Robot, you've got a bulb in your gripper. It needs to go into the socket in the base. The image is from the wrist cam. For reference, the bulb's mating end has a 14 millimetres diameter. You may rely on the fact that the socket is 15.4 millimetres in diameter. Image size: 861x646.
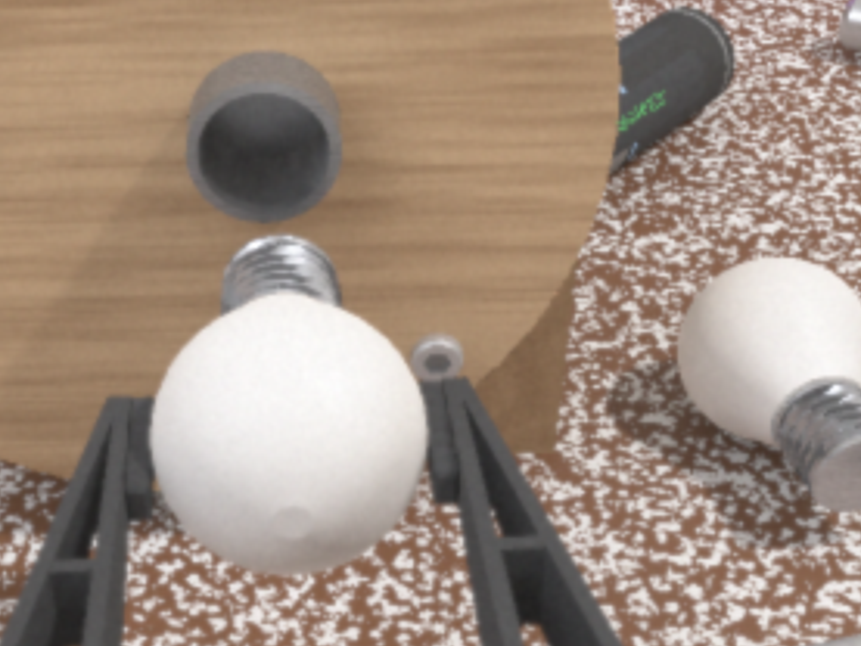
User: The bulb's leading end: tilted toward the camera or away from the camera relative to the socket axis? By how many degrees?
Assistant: away, 2°

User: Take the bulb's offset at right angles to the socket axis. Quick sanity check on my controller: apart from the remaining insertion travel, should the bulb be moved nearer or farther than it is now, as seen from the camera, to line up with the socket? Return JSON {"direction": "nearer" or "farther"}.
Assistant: {"direction": "nearer"}

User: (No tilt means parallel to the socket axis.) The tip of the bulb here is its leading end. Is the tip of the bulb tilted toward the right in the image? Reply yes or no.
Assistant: no

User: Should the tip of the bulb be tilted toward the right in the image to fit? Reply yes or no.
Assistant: yes

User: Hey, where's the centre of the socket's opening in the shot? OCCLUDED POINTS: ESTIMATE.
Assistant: (263, 154)

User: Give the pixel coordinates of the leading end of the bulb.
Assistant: (280, 284)

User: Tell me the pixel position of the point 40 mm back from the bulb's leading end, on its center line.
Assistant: (291, 493)

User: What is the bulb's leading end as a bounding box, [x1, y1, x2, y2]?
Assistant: [222, 233, 337, 333]

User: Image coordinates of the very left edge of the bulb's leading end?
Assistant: (222, 285)

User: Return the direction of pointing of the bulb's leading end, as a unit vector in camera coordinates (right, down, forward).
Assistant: [0.01, -0.60, 0.80]

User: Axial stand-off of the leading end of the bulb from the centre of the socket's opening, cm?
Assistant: 0.85 cm

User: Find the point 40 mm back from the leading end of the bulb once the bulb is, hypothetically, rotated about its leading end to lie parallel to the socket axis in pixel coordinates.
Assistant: (278, 506)

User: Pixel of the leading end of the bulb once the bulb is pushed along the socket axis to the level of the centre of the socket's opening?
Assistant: (280, 247)

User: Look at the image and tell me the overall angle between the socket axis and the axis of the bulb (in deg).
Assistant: 3°
